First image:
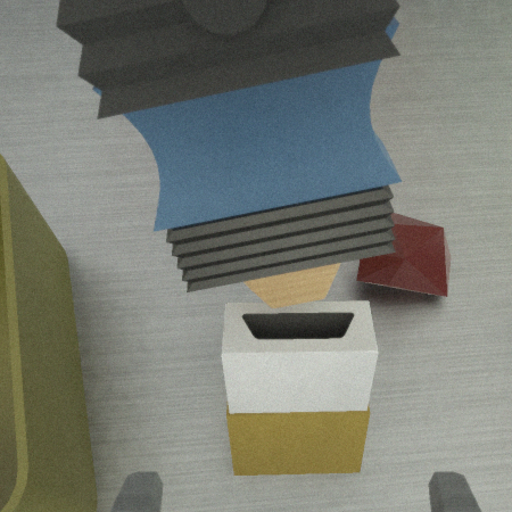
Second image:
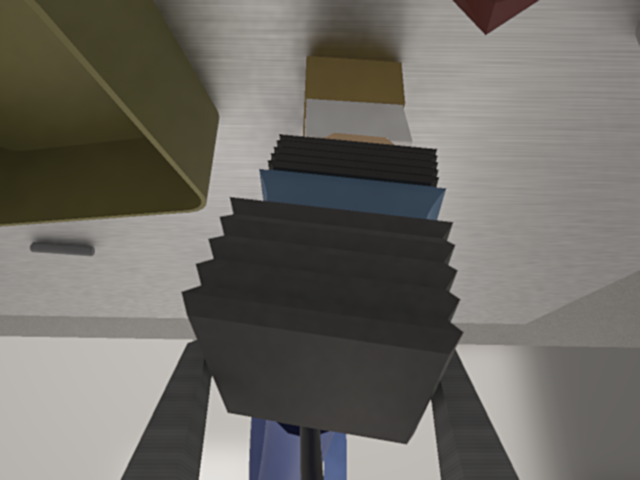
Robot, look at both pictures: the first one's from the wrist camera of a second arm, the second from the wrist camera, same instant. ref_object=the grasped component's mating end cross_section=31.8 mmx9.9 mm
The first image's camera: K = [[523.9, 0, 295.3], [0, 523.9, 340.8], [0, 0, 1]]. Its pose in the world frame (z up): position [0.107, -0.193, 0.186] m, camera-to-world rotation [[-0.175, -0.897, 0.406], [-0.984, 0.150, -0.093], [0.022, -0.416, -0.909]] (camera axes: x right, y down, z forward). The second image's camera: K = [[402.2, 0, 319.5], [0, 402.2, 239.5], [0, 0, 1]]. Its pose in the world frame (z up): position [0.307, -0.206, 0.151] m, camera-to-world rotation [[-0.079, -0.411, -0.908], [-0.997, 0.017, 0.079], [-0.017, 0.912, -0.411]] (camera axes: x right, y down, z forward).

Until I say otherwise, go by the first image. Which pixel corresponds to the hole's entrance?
(298, 325)
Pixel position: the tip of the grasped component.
(297, 296)
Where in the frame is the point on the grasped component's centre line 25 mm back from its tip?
(281, 224)
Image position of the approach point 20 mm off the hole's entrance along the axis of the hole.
(300, 270)
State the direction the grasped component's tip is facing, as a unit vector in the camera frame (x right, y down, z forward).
[0.16, 0.68, 0.72]
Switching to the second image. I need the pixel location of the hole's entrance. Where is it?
(355, 159)
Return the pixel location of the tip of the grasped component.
(359, 142)
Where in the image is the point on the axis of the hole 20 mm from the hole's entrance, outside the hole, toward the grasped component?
(359, 192)
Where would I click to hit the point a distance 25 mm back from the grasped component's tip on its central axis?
(352, 181)
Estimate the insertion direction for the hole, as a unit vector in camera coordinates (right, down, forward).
[0.00, -0.74, 0.67]
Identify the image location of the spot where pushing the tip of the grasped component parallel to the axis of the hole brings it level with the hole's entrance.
(359, 139)
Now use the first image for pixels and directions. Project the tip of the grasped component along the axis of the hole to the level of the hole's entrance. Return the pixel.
(297, 301)
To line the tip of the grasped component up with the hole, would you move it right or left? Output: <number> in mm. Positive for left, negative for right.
-0.6
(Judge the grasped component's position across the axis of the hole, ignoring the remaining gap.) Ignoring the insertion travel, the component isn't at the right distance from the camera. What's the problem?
It's too far from the camera.
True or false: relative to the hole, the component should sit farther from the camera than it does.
False
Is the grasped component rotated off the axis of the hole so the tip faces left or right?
Right
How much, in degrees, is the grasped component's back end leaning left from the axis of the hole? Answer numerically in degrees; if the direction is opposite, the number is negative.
10
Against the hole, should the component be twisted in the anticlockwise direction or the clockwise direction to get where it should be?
clockwise
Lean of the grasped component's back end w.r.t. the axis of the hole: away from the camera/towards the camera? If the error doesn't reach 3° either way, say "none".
none
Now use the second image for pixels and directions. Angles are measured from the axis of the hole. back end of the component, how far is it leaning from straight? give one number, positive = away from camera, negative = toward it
-4°
